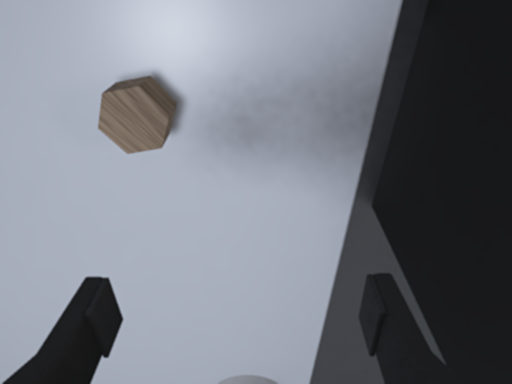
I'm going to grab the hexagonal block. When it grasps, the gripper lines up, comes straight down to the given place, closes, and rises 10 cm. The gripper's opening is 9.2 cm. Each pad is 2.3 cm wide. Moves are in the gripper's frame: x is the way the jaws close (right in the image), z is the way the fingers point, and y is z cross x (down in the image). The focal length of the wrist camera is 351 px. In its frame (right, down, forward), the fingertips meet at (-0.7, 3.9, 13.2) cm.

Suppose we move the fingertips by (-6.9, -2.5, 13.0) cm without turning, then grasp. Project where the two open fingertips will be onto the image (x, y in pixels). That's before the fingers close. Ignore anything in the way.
(71, 116) and (211, 113)

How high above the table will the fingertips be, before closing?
0.9 cm

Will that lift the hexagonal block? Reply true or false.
true

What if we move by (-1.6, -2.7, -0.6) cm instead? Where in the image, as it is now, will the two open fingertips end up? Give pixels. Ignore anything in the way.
(41, 257) and (328, 253)
